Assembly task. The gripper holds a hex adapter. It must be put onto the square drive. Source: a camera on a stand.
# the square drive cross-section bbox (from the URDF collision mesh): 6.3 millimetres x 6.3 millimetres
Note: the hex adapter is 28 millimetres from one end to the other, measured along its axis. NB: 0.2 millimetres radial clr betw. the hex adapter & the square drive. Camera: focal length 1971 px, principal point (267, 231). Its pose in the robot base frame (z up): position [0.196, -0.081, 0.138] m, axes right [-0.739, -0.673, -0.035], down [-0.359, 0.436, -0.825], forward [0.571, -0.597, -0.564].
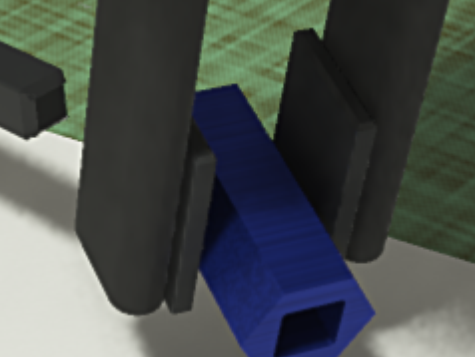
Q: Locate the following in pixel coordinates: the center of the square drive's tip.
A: (51, 108)
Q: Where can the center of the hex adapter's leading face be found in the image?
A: (196, 132)
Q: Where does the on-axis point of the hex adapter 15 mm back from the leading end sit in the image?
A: (253, 232)
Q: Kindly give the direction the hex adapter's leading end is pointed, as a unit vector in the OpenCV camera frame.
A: [-0.40, -0.70, 0.59]
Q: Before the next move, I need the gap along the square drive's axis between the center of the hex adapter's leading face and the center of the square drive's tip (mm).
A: 15.6 mm
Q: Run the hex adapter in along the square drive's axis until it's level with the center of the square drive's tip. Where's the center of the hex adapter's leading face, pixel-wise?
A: (93, 84)
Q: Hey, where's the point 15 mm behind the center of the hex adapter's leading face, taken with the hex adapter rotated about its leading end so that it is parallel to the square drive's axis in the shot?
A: (304, 181)
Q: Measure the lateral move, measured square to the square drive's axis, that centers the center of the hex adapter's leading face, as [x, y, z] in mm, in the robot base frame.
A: [0.0, 6.3, 0.0]
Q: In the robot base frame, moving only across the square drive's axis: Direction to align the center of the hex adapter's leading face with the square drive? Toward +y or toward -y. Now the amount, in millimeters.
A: +y, 6.3 mm
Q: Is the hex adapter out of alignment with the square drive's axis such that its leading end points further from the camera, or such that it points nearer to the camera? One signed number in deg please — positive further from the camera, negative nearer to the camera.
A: 8
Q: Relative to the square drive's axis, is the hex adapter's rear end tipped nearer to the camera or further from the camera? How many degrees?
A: nearer, 8°
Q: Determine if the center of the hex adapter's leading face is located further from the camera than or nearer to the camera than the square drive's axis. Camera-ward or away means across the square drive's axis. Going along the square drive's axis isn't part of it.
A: further
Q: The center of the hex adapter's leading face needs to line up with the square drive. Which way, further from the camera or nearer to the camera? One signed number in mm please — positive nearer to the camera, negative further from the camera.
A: 4.7
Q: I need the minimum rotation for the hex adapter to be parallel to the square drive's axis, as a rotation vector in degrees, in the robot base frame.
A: [0, 15, 23]
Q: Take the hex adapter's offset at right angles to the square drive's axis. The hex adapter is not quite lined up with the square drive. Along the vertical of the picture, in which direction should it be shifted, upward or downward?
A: Downward
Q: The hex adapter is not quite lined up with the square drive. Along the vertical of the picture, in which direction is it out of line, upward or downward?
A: Upward
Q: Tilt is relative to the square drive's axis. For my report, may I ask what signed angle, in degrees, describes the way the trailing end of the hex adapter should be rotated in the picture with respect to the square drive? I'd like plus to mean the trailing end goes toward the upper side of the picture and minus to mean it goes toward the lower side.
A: +27°
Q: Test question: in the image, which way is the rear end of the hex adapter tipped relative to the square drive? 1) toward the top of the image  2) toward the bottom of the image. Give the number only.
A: 2
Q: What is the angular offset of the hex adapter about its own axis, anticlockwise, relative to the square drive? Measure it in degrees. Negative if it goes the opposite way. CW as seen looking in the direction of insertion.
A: -1
